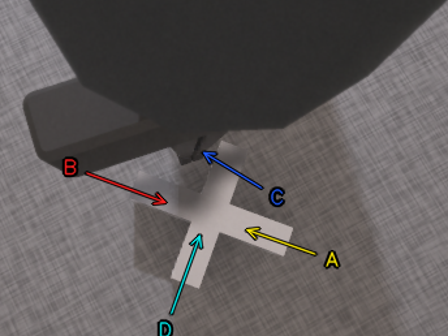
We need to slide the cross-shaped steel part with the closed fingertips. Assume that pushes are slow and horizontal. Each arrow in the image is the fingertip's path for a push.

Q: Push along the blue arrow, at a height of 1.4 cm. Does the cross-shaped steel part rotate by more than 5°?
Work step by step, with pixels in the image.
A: The push goes from (261, 188) to (204, 152).
In the image, it goes mostly left.
The center of mass is at (208, 214).
The push's line passes above the center of mass.
Pushing left, above the center of mass, turns it counterclockwise.
Answer: Yes.
